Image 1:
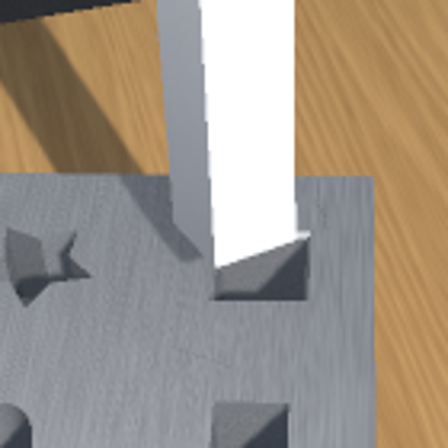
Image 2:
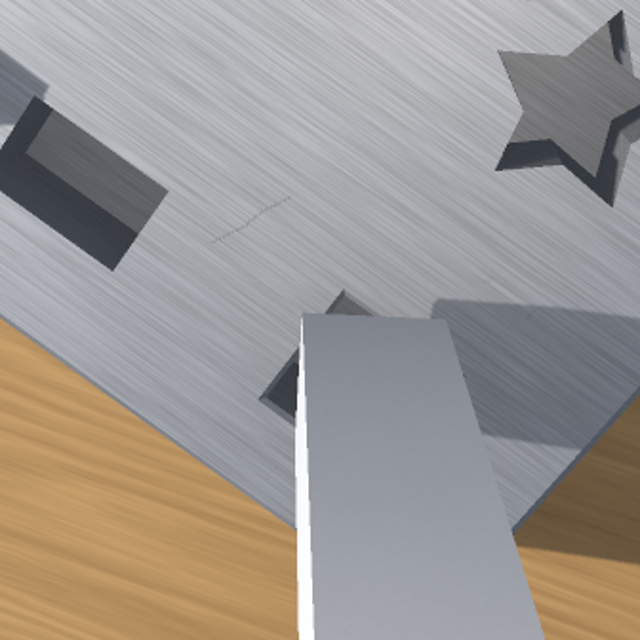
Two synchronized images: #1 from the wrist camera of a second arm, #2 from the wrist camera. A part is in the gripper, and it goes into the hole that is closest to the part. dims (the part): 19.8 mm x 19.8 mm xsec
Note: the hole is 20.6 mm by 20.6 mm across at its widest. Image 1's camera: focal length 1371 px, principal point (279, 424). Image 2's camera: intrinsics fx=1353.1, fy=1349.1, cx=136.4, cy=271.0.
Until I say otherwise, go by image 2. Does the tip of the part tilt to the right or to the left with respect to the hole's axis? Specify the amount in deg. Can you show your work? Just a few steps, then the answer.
Tip at (368, 378)
50 mm back along its center line: (395, 565)
If it were straight, that would be at (343, 529)
The difference has a component of 58.2 px to the right
At about 9.5 px/mm, that's 58.2 / 9.5 = 6.1 mm
Its back end leans asin(6.1 / 50) = 7° that way, so its tip points to the left
Final answer: 7 degrees left
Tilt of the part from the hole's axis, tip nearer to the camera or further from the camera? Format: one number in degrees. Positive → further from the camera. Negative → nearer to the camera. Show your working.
Tip at (368, 378)
50 mm back along its center line: (395, 565)
If it were straight, that would be at (343, 529)
The difference has a component of 27.0 px further from the camera
At about 8.45 px/mm, that's 27.0 / 8.45 = 3.2 mm
Its back end leans asin(3.2 / 50) = 4° that way, so its tip points nearer to the camera
Final answer: -4
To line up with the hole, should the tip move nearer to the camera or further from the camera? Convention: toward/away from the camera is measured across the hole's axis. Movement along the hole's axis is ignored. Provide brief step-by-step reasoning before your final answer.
Image 2: tip at (368, 378), hole at (359, 388)
Image 1: tip at (234, 235), hole at (260, 265)
Let g be the gap along the axis, d the offset away from image 2's camera, and s the offset to the right in image 2
s ≈ 1.0 mm
In image 2 it looks -1.7 mm out along the axis: 0.34 g + 0.94 d - 0.01 s = -1.7
In image 1 it looks 6.9 mm out along the axis: 0.72 g + 0.27 d + 0.64 s = 6.9
Solving: g = 10.8 mm, d = -5.7 mm
Final answer: Further
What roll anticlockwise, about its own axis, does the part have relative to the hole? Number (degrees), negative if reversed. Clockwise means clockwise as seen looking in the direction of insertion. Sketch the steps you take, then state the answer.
Across its tip, its midline runs from (305, 374) to (431, 381)
Matched to the hole, that would run from (317, 344) to (419, 411)
So it's rolled about 32° anticlockwise
Final answer: 32
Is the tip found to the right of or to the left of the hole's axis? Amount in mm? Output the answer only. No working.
1.0 mm right
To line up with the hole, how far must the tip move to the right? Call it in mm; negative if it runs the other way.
-1.0
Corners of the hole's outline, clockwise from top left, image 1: (218, 234), (307, 235), (305, 298), (212, 297)
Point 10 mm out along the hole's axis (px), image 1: (259, 232)
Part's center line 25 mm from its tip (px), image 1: (229, 135)
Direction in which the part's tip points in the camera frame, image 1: [0.01, 0.73, 0.68]
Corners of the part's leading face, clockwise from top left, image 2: (308, 317), (437, 323), (426, 437), (302, 430)
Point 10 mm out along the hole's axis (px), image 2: (355, 411)
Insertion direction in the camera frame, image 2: [0.22, -0.25, 0.94]
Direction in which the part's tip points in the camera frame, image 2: [0.10, -0.33, 0.94]
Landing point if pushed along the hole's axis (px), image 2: (372, 354)
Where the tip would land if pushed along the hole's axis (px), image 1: (236, 270)
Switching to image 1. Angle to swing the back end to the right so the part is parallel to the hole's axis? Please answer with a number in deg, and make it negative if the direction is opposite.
-1
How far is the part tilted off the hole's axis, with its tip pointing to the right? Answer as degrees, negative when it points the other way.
-1
